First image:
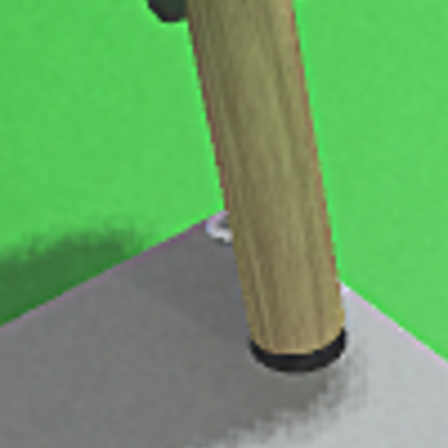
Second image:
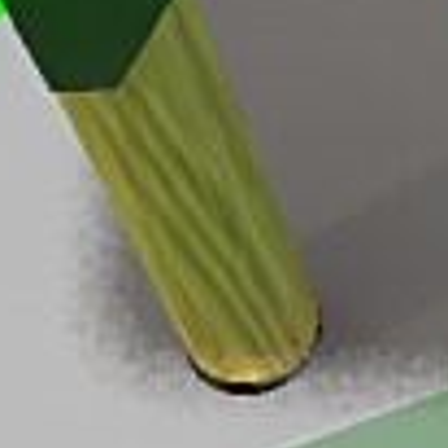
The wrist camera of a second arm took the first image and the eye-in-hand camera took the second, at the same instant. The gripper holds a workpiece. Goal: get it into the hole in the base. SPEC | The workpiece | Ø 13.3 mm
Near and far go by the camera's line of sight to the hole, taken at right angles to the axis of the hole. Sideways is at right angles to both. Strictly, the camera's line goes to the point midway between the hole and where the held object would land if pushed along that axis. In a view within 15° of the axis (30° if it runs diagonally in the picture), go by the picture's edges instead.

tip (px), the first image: [297, 323]
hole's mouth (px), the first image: [297, 340]
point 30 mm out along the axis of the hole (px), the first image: [290, 164]
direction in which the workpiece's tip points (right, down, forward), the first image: [0.18, 0.68, 0.71]
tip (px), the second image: [251, 320]
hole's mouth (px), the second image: [252, 329]
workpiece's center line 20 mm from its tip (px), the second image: [198, 206]
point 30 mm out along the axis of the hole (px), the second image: [148, 185]
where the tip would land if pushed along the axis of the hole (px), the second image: [259, 331]
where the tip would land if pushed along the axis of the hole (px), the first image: [298, 337]
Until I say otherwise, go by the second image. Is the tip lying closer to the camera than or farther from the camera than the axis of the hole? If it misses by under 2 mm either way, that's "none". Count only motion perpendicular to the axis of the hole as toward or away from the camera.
none
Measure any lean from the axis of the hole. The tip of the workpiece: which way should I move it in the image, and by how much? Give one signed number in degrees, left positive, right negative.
-6°
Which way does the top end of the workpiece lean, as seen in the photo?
Right
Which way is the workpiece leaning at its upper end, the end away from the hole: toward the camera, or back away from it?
Back away from it
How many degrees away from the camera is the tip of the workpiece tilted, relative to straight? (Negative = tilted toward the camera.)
-2°
